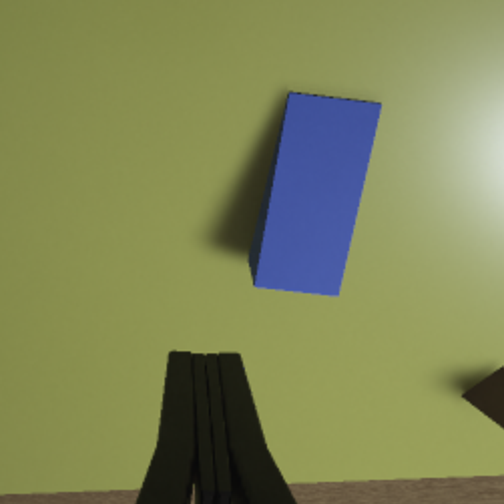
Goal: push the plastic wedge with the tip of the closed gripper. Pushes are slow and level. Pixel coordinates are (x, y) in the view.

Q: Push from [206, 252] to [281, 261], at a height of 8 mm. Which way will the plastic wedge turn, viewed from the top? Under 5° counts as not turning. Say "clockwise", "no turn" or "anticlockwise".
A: anticlockwise
